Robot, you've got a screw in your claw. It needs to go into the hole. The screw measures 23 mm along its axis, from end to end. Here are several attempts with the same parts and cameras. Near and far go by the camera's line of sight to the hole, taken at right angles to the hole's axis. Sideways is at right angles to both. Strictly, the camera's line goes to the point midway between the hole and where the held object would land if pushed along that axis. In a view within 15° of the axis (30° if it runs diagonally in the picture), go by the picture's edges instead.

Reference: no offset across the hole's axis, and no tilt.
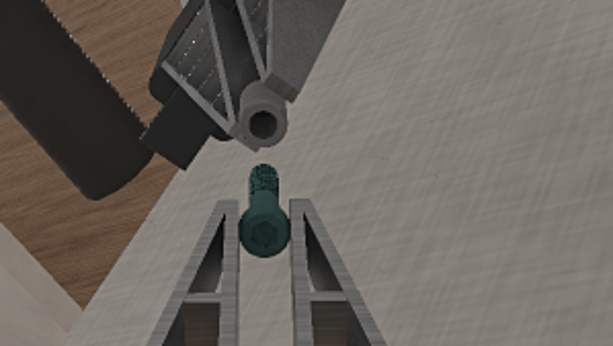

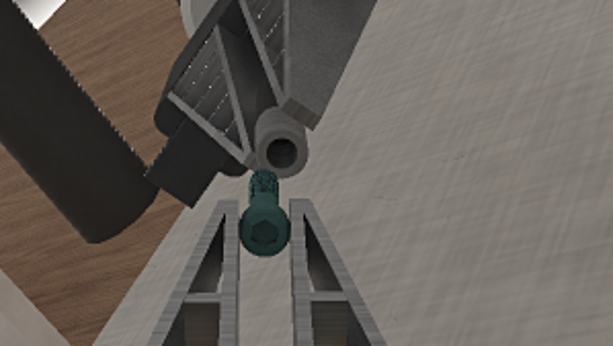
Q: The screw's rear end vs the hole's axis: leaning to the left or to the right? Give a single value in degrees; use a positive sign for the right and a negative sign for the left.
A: 0.0
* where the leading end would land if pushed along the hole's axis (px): (263, 161)

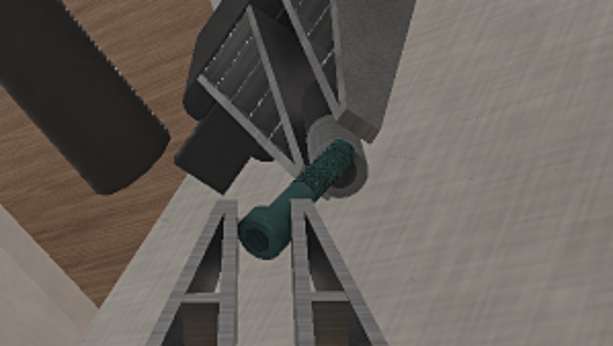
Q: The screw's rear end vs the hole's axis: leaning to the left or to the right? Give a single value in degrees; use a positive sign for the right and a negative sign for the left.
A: -33.1
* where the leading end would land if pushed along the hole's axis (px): (342, 148)

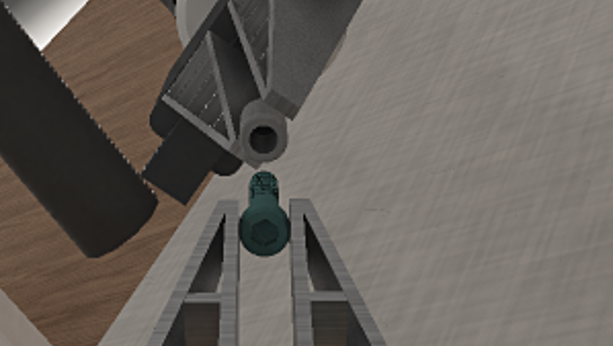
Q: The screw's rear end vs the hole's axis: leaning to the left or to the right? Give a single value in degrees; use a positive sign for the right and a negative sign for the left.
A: 0.0
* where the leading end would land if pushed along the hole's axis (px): (263, 140)

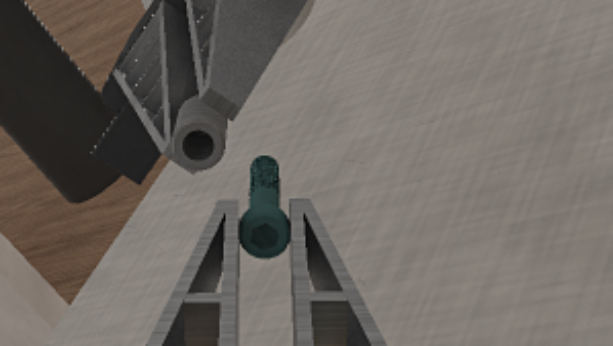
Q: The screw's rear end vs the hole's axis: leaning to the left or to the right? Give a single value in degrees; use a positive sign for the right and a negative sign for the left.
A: 0.0
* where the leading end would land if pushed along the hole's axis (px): (264, 148)

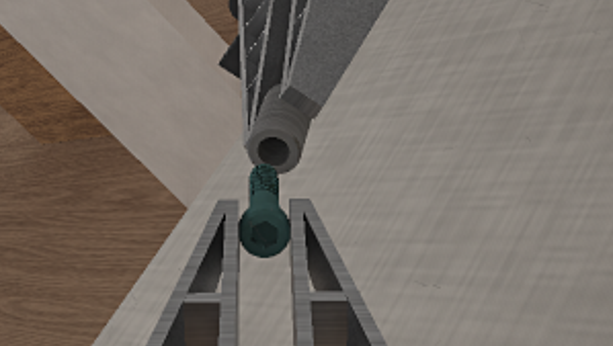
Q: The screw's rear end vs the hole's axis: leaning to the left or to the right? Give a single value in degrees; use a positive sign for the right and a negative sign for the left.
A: +5.8
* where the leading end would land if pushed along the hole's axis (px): (270, 157)

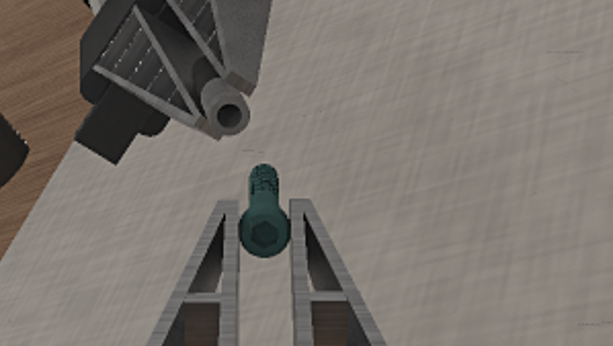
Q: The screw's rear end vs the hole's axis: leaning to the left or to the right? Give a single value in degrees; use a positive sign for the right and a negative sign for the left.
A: -7.3
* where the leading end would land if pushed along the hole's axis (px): (219, 82)
